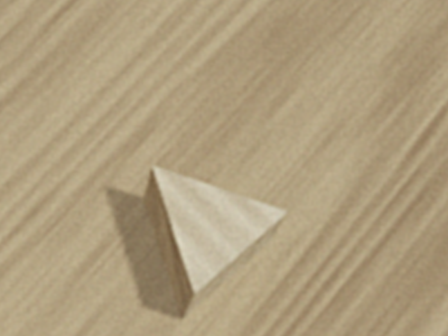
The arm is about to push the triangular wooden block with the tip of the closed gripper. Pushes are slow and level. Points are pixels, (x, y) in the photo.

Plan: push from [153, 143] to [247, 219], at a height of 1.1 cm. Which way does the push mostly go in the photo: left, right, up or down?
right

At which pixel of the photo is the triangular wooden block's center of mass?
[204, 238]

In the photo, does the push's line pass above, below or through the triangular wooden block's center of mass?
Above it

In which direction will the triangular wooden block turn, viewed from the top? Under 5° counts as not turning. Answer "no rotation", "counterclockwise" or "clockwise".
clockwise
